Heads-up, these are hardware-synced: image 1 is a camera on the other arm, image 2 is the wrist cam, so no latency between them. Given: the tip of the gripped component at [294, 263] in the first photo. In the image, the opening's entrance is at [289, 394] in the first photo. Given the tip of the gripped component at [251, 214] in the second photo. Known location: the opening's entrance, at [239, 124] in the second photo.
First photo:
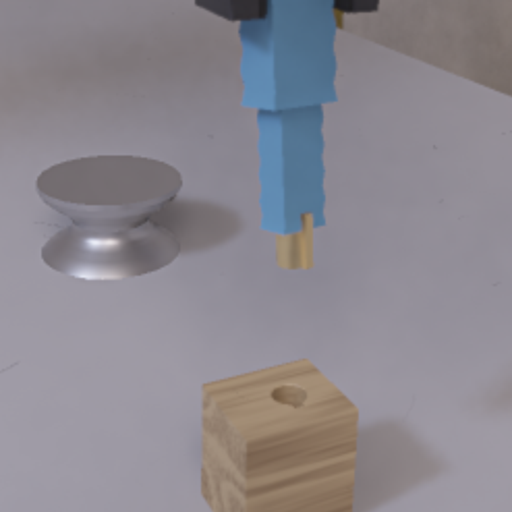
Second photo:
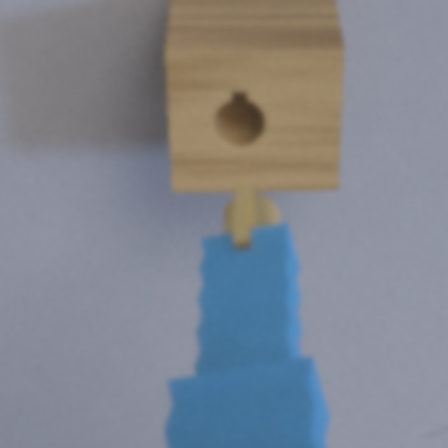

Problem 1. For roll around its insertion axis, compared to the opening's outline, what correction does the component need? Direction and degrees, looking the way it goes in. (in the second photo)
Clockwise 13°
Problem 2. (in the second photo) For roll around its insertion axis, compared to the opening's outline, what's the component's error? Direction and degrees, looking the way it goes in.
Counterclockwise 13°
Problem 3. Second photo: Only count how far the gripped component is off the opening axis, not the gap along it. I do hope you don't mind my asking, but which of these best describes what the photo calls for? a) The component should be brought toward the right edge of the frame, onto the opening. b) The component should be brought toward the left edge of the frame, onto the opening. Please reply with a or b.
b
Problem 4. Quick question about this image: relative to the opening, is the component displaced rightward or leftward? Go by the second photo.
It's displaced rightward.
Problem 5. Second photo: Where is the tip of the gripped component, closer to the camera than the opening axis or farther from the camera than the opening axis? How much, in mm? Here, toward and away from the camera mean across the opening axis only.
Closer, 2.5 mm
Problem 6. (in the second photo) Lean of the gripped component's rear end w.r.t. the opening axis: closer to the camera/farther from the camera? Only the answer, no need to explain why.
Farther
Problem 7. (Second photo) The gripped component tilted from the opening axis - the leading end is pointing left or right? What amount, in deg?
Right, 1°
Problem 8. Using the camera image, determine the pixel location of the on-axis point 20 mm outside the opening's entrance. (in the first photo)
[292, 298]
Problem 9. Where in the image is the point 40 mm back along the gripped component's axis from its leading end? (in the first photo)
[288, 35]
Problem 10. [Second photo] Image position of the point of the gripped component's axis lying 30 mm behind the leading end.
[249, 411]
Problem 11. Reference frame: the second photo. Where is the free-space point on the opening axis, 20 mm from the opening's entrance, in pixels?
[239, 198]
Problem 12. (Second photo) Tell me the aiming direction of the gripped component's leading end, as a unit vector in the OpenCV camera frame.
[0.02, -0.74, 0.67]
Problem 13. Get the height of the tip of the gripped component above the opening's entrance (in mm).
28.2 mm
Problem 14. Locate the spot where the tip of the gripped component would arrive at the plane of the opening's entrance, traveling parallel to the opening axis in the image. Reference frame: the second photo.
[249, 105]
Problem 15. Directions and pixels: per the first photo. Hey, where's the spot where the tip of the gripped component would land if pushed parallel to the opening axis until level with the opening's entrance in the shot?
[289, 402]
